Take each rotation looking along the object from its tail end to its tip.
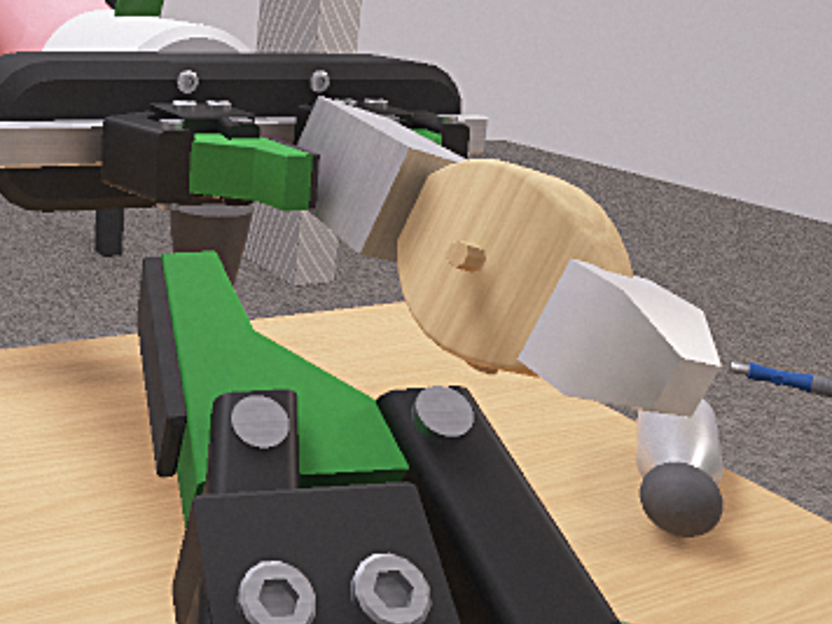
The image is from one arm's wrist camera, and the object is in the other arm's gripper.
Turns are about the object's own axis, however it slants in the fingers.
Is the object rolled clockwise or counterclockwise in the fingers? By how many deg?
counterclockwise, 16°
